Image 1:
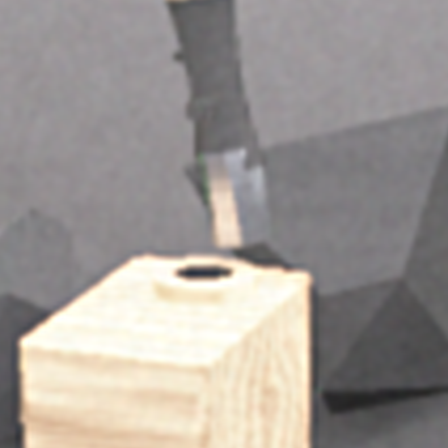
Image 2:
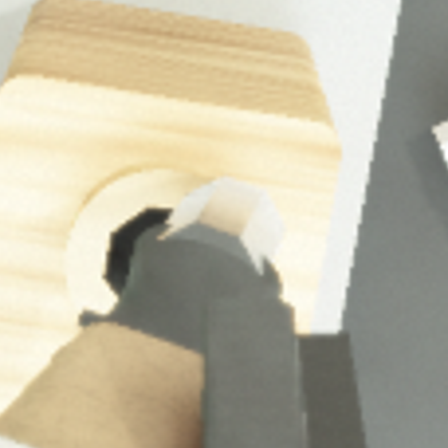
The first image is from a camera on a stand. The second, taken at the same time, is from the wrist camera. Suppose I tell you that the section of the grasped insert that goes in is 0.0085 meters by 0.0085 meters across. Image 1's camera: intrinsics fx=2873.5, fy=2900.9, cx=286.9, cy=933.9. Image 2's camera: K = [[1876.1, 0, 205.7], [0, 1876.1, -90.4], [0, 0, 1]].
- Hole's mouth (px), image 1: [203, 272]
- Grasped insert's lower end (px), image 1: [243, 240]
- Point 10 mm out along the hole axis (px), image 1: [202, 206]
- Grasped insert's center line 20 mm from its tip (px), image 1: [219, 106]
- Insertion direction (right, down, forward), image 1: [0.00, 0.88, 0.48]
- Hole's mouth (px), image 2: [163, 264]
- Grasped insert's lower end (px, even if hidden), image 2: [230, 230]
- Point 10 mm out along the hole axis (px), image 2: [161, 307]
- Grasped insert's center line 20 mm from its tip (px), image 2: [185, 309]
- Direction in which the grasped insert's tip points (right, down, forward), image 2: [0.17, -0.11, 0.98]
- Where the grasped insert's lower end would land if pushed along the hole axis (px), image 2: [229, 214]
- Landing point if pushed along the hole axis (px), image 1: [243, 267]
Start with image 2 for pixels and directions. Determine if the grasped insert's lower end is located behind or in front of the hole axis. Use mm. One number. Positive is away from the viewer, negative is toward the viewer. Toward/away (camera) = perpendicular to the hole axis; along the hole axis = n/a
-4.1
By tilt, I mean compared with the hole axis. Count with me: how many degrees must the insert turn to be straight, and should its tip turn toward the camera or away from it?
2 degrees, toward the camera.
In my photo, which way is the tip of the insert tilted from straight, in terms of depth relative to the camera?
Away from the camera
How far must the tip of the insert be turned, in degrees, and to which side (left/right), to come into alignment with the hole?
11 degrees, left
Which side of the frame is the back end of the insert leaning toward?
Left
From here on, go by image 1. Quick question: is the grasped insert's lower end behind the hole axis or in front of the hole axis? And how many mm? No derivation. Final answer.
Behind, 3.2 mm
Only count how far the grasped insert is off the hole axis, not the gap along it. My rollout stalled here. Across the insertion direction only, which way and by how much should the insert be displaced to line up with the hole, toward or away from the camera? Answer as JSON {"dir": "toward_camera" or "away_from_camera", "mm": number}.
{"dir": "toward_camera", "mm": 3.2}
